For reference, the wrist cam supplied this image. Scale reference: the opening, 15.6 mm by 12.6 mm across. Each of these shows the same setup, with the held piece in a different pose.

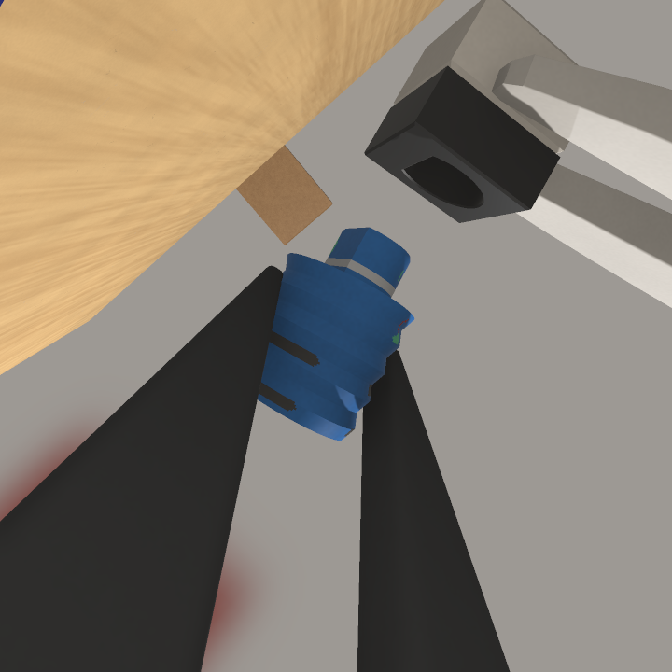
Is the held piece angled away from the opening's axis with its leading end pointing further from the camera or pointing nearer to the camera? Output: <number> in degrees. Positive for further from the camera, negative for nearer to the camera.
-1.7
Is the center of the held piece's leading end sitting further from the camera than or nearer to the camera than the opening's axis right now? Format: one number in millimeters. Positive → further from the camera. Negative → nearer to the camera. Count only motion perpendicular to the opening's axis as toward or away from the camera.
-0.4
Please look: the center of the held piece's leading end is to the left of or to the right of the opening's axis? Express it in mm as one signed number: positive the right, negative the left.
-4.4
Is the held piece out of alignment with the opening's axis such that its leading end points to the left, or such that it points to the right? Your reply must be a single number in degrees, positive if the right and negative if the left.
-1.4
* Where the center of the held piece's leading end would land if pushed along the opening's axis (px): [417, 166]
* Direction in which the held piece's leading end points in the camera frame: [0.48, -0.88, 0.04]

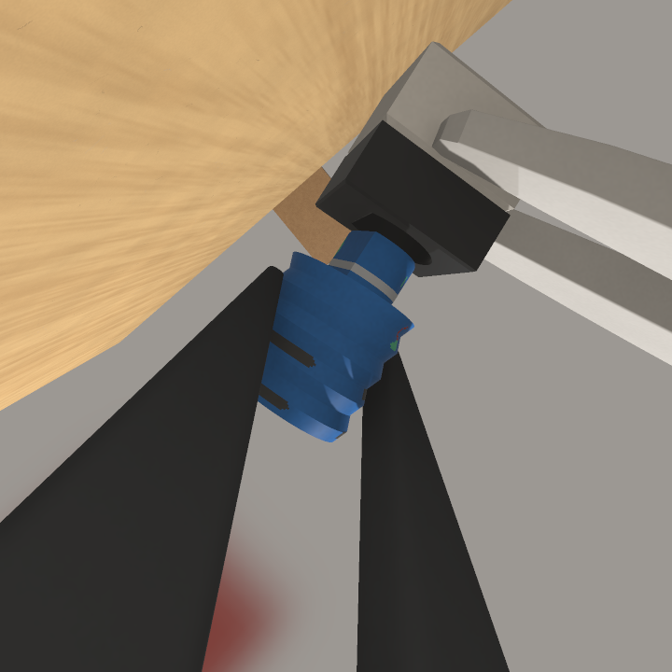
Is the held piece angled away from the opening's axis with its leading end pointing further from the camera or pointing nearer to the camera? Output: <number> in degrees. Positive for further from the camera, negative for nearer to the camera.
-2.7
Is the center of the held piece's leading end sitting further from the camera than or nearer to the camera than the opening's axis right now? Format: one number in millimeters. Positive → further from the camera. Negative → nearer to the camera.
4.3
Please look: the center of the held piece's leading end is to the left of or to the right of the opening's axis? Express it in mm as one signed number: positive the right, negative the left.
-0.2
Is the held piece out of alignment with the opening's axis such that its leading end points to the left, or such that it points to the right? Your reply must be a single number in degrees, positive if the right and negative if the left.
1.0
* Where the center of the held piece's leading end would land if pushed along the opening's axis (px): [382, 241]
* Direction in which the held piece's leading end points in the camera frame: [0.54, -0.84, 0.02]

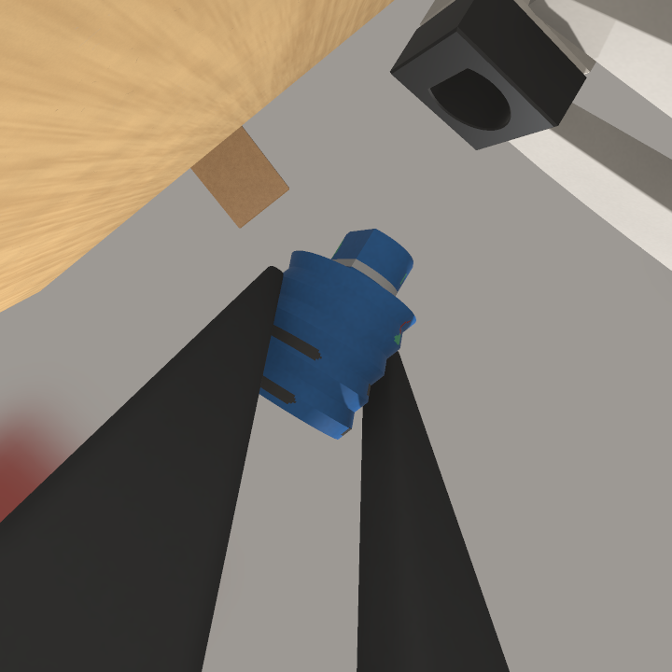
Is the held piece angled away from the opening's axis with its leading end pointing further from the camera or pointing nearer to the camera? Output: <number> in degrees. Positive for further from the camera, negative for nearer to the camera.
0.0
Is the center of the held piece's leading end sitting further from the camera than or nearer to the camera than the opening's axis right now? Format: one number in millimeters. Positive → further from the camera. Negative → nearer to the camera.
0.0
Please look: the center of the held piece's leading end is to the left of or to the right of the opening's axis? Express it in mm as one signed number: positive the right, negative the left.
0.0
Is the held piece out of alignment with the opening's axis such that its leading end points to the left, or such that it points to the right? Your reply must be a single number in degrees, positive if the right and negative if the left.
0.0
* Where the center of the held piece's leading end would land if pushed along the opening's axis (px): [467, 98]
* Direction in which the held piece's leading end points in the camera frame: [0.52, -0.85, 0.09]

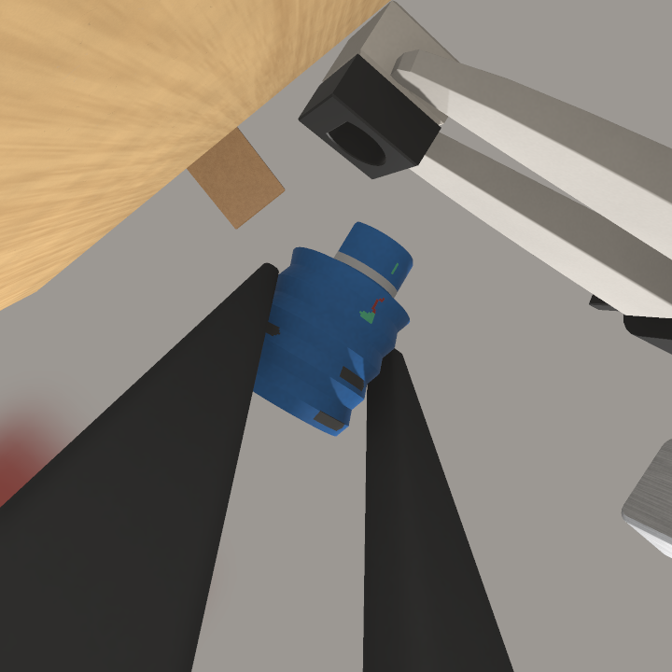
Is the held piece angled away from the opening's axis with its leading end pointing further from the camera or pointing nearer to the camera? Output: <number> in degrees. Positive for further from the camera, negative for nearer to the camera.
-0.2
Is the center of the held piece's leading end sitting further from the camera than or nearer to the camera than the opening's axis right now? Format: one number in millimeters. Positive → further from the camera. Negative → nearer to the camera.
-30.9
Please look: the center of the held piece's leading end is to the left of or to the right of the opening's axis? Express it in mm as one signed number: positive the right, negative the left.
13.8
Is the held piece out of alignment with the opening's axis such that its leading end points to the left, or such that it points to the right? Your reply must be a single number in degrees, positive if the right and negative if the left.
-0.6
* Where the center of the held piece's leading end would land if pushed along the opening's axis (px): [451, 124]
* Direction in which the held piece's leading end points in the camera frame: [0.51, -0.86, 0.09]

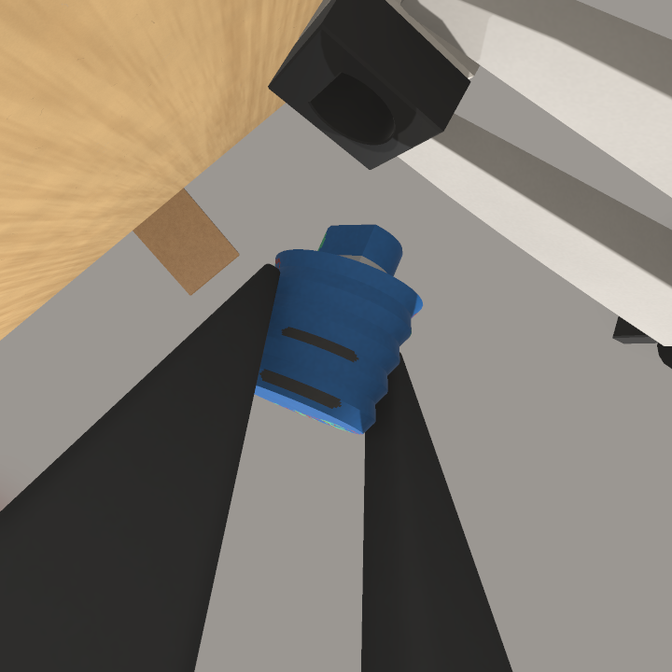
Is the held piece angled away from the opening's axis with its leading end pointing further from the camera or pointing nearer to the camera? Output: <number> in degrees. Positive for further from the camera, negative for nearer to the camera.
-0.4
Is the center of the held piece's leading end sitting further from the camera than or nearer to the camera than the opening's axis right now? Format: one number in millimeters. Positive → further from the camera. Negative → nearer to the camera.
8.8
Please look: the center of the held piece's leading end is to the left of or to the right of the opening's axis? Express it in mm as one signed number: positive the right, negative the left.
12.6
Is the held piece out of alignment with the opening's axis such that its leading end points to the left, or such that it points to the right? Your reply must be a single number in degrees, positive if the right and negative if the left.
-5.0
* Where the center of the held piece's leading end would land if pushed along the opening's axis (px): [401, 174]
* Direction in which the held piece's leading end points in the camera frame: [0.39, -0.90, 0.20]

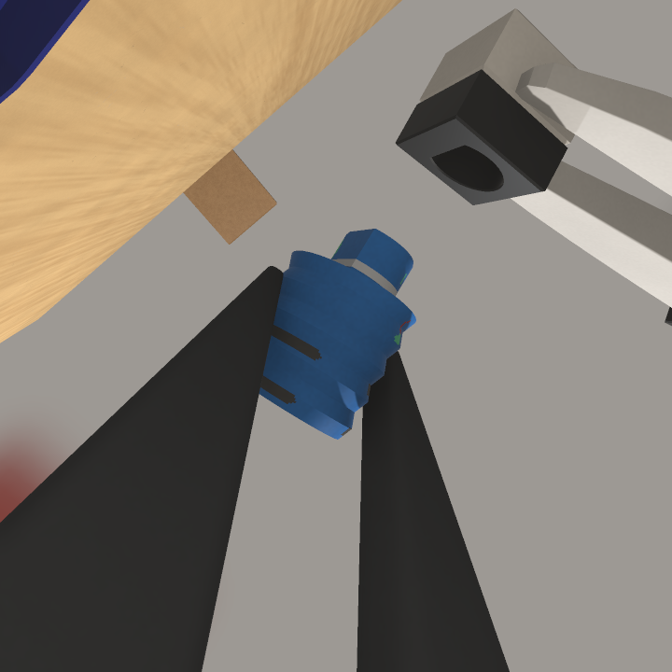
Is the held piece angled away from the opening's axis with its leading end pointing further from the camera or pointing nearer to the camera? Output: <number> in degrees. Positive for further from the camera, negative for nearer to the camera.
-1.1
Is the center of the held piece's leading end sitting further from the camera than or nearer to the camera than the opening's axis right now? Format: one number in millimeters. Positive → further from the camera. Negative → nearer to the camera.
-15.2
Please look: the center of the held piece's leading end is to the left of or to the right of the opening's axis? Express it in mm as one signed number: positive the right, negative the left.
-6.9
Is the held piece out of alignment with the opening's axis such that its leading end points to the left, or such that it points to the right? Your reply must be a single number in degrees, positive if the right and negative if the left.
2.4
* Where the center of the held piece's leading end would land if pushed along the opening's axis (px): [451, 113]
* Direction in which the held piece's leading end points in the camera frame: [0.52, -0.85, 0.09]

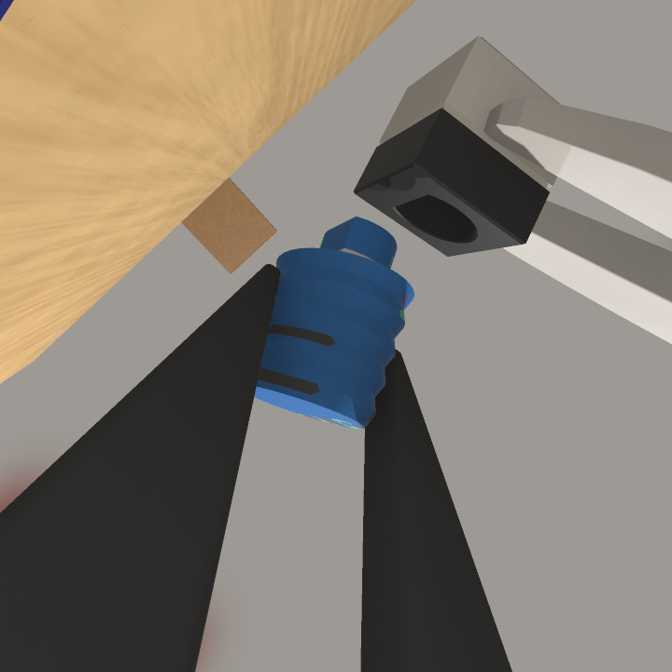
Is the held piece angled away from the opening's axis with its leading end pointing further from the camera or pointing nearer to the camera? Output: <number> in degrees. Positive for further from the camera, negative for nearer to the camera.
4.4
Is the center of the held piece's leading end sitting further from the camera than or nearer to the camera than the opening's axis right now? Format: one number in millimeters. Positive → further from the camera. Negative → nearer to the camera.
0.9
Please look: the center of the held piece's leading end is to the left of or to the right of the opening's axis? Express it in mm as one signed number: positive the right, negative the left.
-9.8
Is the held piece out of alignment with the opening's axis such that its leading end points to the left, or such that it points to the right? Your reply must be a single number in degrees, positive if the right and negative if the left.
-7.3
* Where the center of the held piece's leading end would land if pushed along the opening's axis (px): [380, 193]
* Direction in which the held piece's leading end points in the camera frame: [0.32, -0.92, 0.22]

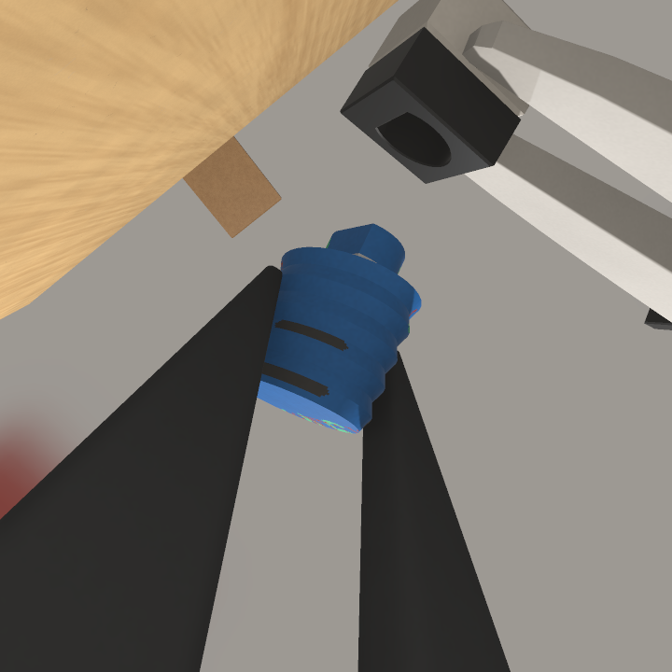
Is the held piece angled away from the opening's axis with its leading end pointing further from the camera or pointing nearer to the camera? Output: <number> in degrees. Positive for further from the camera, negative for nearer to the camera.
8.6
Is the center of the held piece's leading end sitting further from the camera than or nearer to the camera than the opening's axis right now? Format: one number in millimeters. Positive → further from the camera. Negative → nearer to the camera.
-3.7
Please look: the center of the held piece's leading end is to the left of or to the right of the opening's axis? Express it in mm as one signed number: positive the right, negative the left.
2.9
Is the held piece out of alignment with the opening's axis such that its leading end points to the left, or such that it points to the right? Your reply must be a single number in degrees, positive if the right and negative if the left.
-5.2
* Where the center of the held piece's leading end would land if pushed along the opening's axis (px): [430, 139]
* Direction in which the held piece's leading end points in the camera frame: [0.41, -0.87, 0.25]
